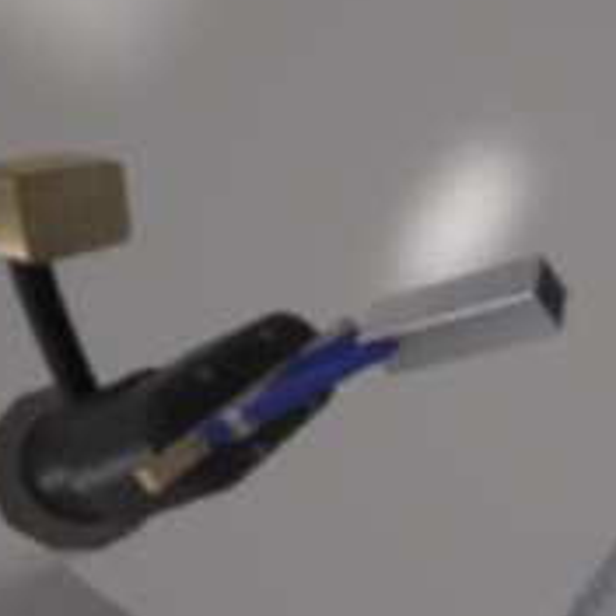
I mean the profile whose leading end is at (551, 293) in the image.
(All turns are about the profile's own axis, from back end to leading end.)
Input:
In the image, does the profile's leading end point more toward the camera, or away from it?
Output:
toward
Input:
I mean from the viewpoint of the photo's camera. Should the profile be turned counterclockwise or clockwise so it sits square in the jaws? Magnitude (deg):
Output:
25° clockwise
